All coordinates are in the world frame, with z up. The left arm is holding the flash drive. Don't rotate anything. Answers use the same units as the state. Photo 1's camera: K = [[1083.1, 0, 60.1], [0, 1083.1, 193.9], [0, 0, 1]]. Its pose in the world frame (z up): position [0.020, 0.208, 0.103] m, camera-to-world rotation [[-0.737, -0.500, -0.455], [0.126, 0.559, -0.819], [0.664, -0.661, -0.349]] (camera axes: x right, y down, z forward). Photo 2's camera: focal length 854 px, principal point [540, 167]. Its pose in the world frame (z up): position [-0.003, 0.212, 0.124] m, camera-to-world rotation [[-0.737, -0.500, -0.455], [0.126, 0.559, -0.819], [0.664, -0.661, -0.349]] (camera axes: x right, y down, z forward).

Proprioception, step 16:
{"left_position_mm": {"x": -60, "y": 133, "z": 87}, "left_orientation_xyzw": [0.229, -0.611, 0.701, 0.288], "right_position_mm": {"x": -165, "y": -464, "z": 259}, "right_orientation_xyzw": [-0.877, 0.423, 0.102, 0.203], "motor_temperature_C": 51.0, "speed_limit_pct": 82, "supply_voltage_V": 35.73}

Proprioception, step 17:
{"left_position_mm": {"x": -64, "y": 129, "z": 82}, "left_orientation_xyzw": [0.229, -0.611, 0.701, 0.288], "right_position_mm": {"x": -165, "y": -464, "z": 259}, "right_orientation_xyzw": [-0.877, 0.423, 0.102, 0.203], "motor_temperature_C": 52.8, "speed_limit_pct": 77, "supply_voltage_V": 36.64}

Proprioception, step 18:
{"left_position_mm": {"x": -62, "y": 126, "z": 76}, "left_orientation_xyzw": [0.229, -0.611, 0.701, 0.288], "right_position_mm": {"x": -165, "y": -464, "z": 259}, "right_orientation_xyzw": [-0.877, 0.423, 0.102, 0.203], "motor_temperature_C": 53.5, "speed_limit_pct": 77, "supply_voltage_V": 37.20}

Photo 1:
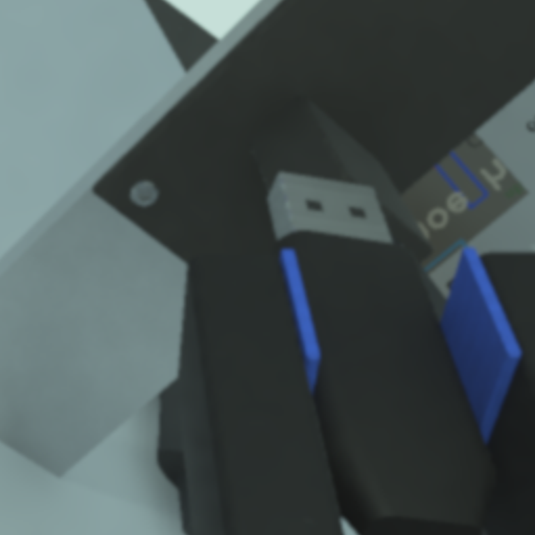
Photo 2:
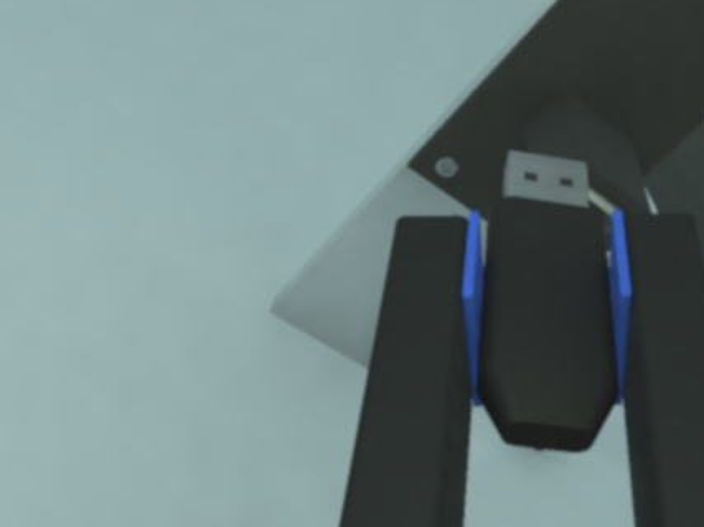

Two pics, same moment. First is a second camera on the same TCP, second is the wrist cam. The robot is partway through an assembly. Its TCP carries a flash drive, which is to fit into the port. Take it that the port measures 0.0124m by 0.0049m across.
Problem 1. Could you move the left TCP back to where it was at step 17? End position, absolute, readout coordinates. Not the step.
{"x": -64, "y": 129, "z": 82}
